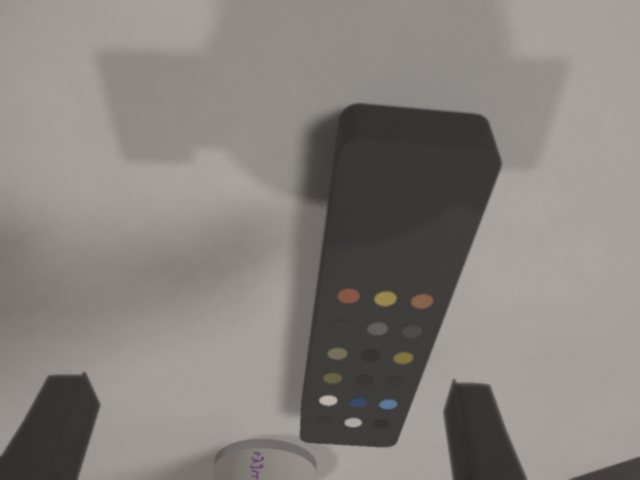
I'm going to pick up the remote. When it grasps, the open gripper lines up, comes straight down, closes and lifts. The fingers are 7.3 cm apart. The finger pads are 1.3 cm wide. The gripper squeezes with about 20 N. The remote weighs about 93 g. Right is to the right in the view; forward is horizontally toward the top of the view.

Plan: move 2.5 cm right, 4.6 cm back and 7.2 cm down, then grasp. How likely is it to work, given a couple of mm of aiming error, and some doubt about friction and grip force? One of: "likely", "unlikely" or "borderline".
likely
